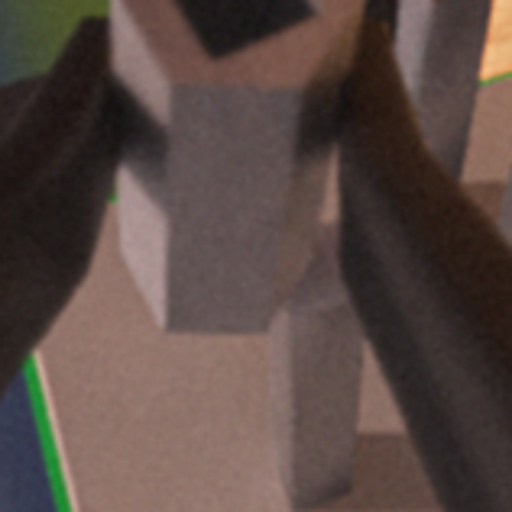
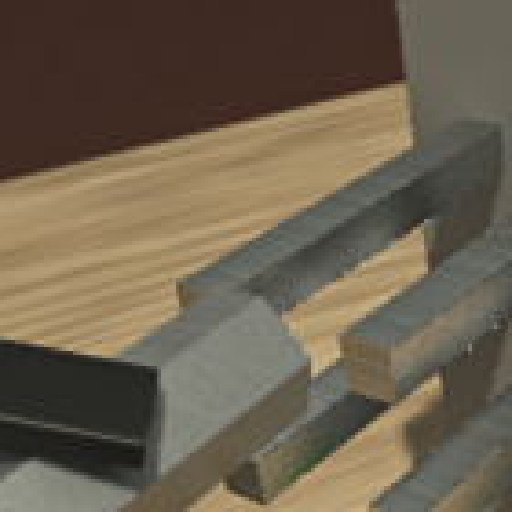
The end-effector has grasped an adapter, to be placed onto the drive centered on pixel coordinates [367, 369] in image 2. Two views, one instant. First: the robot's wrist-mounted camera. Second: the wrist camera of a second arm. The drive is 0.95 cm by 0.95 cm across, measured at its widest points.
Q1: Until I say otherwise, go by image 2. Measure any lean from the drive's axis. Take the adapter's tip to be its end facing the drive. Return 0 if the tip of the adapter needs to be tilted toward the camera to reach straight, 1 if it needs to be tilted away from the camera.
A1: 1
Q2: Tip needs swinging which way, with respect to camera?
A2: Away from the camera.
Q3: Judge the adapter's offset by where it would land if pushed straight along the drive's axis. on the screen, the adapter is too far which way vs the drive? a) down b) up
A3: b
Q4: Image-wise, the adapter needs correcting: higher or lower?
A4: Lower
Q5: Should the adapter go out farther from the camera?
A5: Yes
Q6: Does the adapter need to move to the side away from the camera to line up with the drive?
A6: Yes
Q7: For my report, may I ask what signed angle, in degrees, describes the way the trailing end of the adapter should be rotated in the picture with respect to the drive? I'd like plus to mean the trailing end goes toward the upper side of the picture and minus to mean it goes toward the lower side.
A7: +2°
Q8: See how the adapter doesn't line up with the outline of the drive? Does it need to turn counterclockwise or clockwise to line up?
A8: clockwise
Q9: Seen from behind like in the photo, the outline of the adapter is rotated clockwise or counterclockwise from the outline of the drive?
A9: counterclockwise
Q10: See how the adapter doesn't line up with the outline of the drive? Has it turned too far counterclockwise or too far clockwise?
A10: counterclockwise
